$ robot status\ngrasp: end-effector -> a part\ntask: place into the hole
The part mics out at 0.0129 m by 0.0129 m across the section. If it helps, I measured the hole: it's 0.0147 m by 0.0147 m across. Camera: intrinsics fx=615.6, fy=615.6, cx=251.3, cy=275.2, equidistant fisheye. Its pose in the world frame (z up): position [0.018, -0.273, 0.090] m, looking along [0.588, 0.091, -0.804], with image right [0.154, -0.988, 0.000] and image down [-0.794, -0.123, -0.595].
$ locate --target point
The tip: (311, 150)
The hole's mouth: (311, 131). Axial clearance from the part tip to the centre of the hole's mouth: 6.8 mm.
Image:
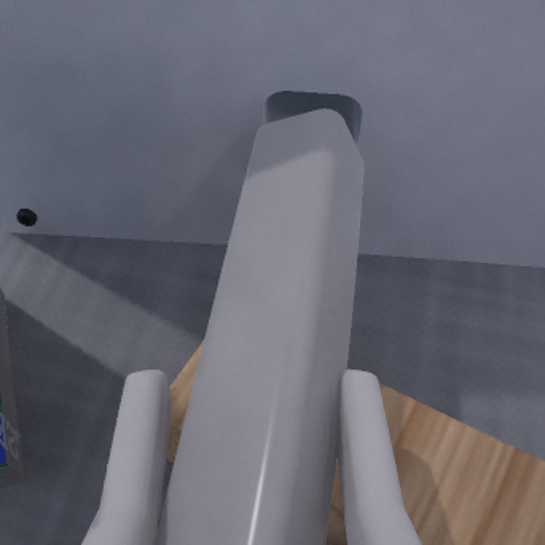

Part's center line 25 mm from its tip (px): (287, 293)
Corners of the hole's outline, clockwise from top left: (263, 89), (365, 96), (353, 169), (262, 163)
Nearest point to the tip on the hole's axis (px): (310, 161)
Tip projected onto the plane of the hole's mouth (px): (311, 120)
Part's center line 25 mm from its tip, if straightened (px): (306, 295)
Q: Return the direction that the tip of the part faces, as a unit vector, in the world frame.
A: [1.00, -0.02, 0.00]
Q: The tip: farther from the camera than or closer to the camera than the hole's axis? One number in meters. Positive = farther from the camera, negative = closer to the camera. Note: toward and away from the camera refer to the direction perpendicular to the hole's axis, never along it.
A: -0.0021
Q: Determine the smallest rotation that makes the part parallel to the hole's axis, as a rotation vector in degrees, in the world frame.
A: [0, 0, 5]
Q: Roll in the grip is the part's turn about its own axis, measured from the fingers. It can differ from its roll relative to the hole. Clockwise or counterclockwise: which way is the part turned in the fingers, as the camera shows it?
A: counterclockwise
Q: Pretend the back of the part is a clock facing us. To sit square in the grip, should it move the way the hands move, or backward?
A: It should move the way the hands move, 27°.
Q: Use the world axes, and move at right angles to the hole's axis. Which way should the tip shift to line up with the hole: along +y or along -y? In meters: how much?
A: 0.0000 m
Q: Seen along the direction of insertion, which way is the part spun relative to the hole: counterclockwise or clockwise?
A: It's spun counterclockwise.
